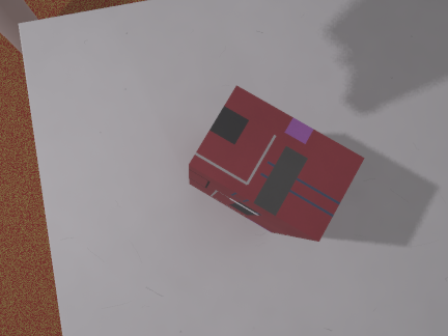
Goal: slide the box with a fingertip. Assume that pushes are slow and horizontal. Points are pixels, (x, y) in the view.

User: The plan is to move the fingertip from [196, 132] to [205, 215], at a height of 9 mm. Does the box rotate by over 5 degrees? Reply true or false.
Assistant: true
